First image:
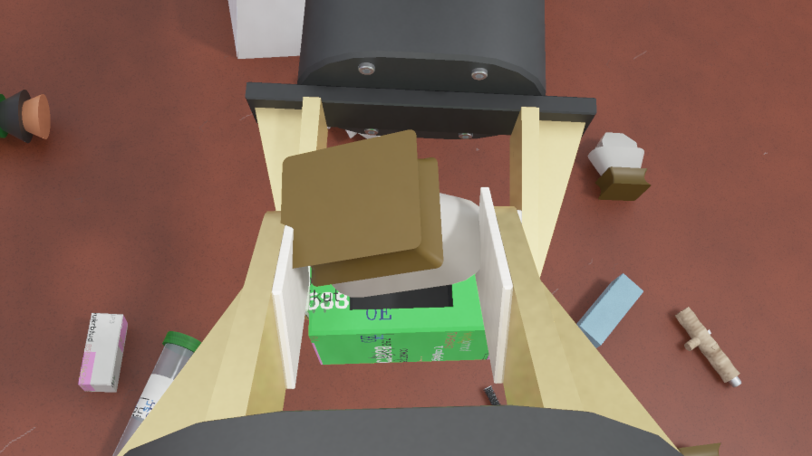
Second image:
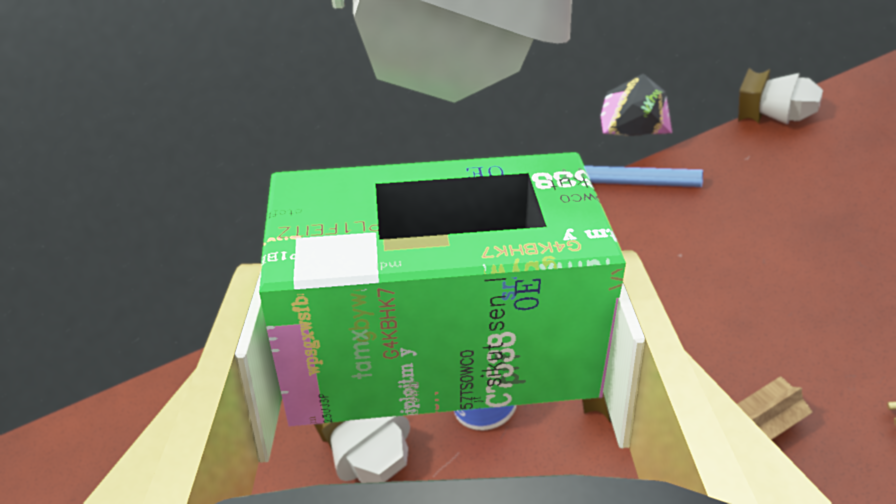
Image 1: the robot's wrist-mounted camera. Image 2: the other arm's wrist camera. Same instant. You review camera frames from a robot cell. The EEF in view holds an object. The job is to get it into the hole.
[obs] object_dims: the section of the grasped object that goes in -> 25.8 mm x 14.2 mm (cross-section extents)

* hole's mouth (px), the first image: (400, 279)
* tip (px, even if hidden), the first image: (427, 266)
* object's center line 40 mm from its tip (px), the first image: (358, 209)
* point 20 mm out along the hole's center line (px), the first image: (400, 251)
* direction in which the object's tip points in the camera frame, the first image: [0.36, 0.32, 0.88]
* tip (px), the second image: (414, 81)
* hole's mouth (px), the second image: (457, 204)
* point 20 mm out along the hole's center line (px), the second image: (457, 100)
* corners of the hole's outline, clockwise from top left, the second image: (374, 183), (528, 172), (547, 227), (378, 240)
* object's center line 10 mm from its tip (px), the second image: (436, 23)
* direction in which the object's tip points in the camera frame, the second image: [-0.35, 0.77, 0.52]
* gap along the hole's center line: 21 mm
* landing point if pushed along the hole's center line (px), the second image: (419, 191)
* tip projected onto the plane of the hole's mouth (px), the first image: (424, 295)
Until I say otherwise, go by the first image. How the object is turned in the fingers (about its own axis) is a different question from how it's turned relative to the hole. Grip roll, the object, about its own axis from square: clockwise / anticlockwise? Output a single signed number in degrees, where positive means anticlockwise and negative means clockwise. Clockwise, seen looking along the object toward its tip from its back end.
0.6
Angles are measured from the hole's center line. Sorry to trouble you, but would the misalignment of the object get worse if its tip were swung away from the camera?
Yes
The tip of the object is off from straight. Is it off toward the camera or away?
away
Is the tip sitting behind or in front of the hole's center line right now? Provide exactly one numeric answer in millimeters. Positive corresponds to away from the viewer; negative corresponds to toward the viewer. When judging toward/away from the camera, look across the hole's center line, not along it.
-4
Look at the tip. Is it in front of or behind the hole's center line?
in front
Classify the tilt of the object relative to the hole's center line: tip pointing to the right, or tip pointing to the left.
right
